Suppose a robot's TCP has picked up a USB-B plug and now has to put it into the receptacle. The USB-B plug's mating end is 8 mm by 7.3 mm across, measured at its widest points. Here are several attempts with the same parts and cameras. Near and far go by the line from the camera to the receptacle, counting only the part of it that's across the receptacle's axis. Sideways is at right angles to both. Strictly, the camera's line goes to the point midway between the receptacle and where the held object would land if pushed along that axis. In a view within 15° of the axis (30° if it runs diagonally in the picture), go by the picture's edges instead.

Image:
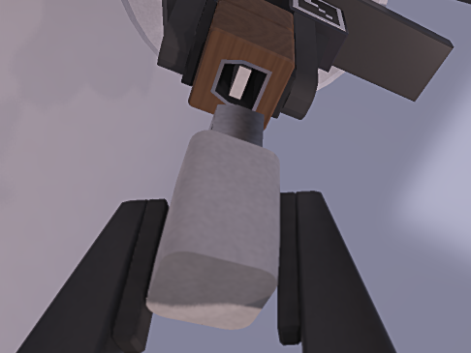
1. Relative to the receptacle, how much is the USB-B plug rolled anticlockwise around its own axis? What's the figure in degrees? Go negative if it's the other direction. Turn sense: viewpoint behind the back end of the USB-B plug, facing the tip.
0
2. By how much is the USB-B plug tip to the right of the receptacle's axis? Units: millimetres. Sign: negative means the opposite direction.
0.1
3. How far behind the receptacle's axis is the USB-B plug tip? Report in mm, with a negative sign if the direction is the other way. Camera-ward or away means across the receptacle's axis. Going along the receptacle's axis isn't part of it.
-0.1
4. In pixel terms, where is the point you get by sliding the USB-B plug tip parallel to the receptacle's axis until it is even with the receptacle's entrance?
[240, 84]

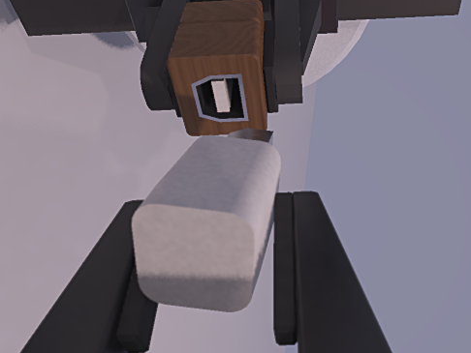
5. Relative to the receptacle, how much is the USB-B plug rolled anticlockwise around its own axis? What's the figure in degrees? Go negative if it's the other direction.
-7
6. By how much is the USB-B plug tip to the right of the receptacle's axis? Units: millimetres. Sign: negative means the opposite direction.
6.2
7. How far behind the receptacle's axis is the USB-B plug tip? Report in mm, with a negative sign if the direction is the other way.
1.6
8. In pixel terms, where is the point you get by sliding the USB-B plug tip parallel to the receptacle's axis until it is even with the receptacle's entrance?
[253, 111]

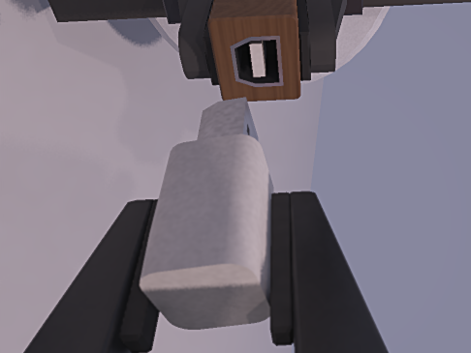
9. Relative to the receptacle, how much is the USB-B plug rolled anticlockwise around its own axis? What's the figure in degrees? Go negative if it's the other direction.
7
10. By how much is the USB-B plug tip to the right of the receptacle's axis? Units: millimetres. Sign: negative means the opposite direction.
-3.5
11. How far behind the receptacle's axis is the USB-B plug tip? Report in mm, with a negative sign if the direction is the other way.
2.1
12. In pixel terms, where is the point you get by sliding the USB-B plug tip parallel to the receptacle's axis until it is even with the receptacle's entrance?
[237, 70]

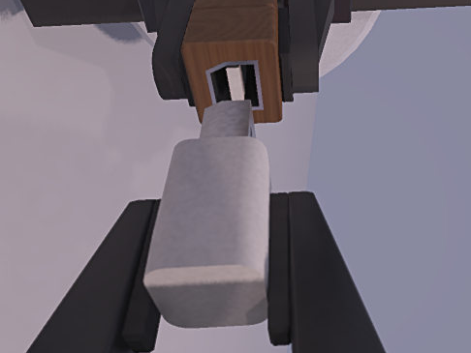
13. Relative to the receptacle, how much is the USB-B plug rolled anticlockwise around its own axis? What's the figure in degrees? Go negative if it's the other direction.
0
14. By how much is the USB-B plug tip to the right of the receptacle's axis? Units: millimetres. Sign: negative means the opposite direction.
0.0
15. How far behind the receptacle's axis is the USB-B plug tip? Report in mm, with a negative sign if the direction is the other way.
0.0
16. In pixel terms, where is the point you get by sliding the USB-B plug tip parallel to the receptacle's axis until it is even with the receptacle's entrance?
[235, 87]

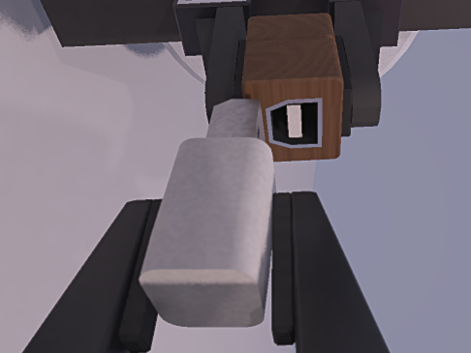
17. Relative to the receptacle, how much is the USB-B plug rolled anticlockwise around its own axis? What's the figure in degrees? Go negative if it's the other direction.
0
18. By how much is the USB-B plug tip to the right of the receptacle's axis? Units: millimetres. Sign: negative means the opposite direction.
-8.9
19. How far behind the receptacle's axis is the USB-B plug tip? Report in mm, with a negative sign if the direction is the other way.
-1.3
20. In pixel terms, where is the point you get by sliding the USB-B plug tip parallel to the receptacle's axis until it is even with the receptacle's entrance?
[240, 116]

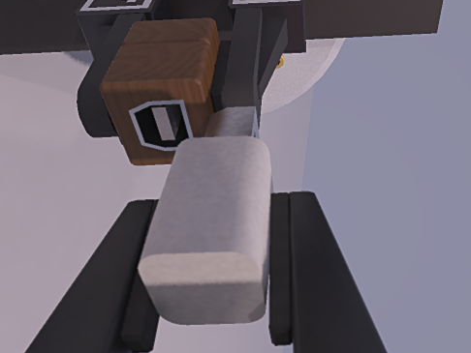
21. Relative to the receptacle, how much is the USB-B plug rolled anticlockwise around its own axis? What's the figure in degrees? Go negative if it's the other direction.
0
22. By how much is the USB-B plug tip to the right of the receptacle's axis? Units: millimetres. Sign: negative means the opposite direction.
11.4
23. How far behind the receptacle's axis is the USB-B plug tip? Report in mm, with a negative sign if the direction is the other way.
-4.4
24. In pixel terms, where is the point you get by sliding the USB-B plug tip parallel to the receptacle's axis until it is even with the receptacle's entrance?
[236, 123]

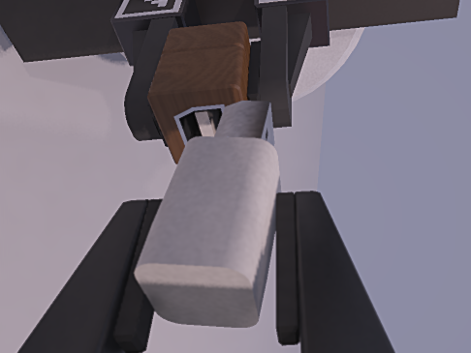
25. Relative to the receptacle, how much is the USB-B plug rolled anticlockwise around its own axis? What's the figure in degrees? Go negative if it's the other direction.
-3
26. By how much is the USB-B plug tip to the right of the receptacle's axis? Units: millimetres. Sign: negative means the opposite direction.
7.3
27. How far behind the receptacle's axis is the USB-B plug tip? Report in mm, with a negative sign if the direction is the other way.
-7.5
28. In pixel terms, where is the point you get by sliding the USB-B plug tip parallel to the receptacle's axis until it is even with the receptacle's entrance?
[251, 101]

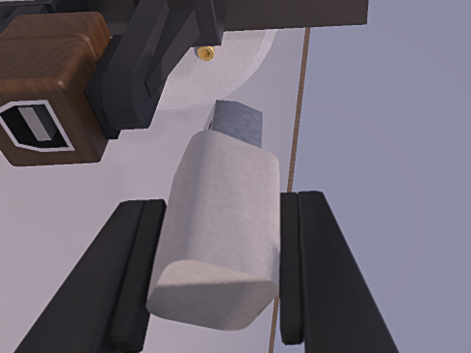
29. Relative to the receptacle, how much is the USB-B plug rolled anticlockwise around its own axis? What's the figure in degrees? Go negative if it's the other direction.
-31
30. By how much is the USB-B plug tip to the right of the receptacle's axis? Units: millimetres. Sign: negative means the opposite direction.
27.0
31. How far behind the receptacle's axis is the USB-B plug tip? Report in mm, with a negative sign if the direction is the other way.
-16.5
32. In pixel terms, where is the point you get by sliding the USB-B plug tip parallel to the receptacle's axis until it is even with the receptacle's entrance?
[231, 120]
